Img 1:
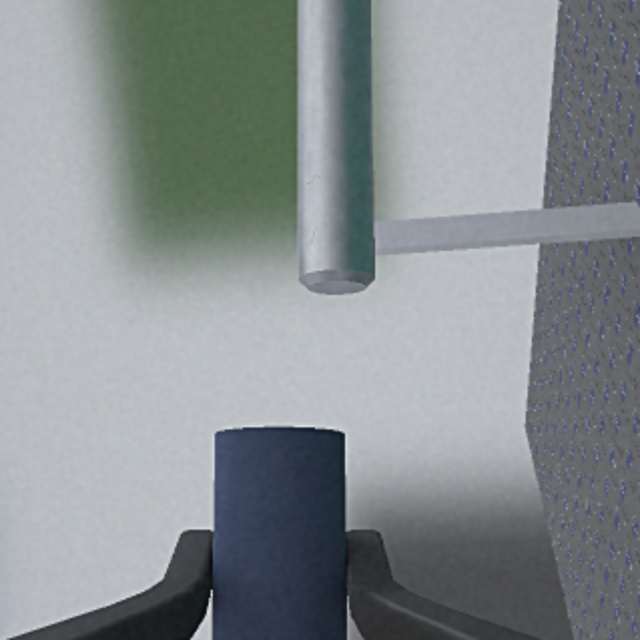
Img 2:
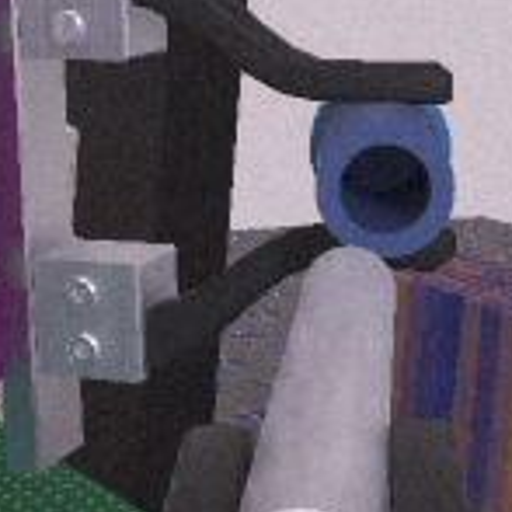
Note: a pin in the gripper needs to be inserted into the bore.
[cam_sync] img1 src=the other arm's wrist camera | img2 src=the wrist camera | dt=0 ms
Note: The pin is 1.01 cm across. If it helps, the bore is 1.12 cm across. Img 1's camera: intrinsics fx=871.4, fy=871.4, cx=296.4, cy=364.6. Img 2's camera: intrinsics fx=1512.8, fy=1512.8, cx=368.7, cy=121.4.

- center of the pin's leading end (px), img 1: [336, 288]
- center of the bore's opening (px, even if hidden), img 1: [280, 434]
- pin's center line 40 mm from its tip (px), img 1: [334, 4]
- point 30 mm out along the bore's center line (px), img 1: [280, 217]
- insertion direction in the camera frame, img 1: [0.00, 0.98, -0.19]
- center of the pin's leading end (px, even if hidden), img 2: [349, 288]
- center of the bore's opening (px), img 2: [385, 189]
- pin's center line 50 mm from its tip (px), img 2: [323, 450]
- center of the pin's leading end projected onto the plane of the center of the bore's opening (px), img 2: [349, 249]
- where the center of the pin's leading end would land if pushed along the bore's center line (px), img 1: [338, 430]
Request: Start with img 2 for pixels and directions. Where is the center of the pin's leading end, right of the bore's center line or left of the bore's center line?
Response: left
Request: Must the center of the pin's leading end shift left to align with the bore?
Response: no
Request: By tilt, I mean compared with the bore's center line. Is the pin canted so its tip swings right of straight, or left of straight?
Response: Right
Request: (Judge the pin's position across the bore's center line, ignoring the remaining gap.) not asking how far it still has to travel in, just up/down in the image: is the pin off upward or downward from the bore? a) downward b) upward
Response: a
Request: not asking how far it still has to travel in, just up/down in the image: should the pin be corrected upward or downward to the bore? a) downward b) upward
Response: b
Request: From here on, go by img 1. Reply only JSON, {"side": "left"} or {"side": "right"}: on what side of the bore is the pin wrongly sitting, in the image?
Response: {"side": "right"}
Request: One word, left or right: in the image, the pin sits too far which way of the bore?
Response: right
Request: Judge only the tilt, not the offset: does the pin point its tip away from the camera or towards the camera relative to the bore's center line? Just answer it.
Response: away
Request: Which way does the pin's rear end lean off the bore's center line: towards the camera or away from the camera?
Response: towards
